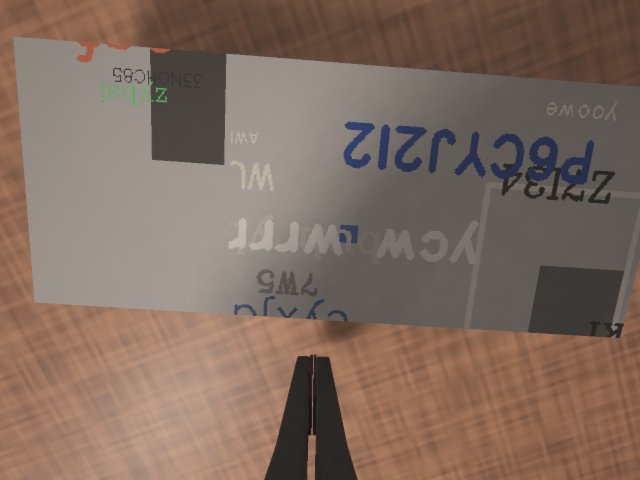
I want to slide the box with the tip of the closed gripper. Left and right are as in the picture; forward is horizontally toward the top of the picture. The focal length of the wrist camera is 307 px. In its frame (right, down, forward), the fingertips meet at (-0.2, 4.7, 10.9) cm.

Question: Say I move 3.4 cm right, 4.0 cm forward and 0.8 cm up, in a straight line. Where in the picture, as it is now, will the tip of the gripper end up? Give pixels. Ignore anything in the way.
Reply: (423, 268)

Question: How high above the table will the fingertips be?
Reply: 2.2 cm

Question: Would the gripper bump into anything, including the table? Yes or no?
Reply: Yes

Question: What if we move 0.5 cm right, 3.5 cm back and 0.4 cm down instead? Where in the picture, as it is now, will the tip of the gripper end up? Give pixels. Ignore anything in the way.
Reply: (326, 448)

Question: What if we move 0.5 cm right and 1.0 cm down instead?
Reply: (325, 357)

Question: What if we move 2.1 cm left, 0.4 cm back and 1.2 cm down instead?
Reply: (259, 363)
